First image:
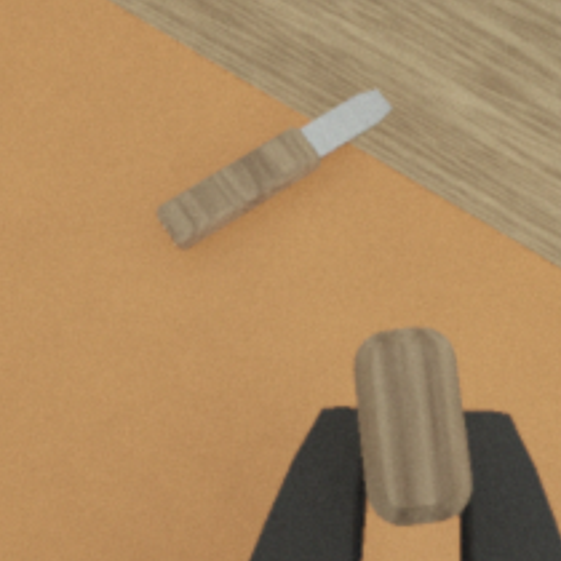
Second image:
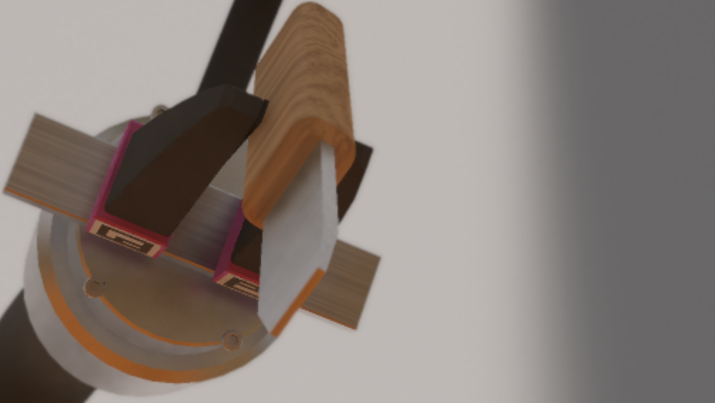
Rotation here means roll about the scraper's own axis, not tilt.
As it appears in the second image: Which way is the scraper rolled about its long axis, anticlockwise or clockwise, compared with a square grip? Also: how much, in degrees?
8.6° clockwise

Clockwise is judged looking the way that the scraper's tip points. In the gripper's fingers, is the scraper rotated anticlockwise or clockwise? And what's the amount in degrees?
8.6° anticlockwise
